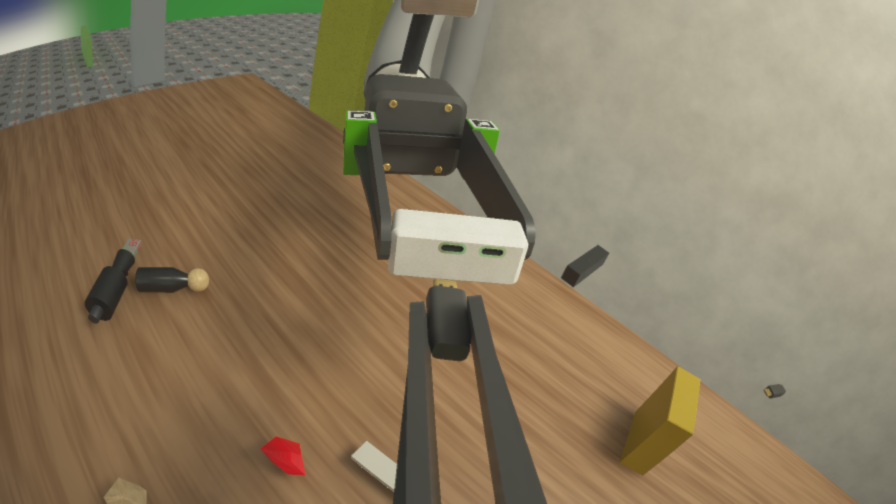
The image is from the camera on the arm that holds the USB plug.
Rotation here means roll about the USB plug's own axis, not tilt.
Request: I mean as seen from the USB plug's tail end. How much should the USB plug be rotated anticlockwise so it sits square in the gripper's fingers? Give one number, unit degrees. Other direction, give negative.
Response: 18.3

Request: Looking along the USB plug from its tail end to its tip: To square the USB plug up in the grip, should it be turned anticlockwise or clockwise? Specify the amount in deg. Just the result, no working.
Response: anticlockwise, 18.3°

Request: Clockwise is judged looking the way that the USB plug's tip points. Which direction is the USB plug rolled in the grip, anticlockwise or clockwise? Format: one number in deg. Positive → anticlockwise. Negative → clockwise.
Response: -18.3

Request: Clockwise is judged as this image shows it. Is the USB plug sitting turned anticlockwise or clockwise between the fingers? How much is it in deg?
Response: clockwise, 18.3°
